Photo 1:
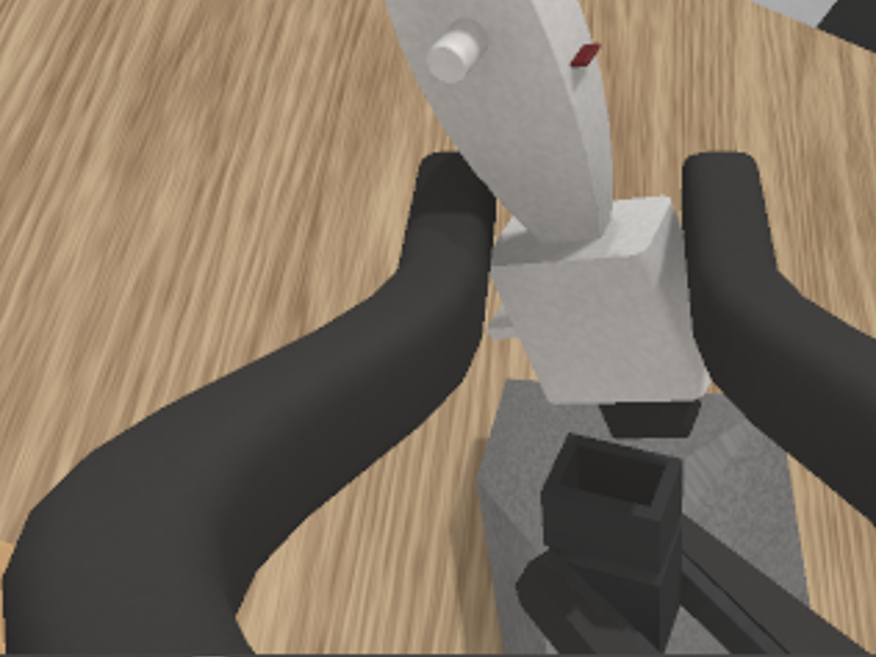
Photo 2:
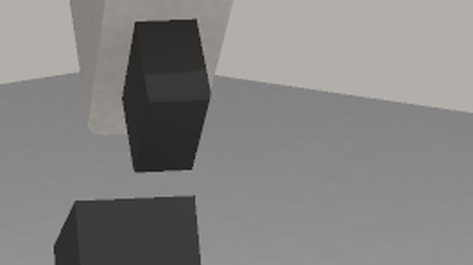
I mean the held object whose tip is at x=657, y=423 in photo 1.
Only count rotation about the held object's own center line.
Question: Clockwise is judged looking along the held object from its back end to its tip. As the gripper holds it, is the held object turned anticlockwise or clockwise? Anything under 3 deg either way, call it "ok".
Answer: Clockwise
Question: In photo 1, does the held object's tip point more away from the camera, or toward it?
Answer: Away
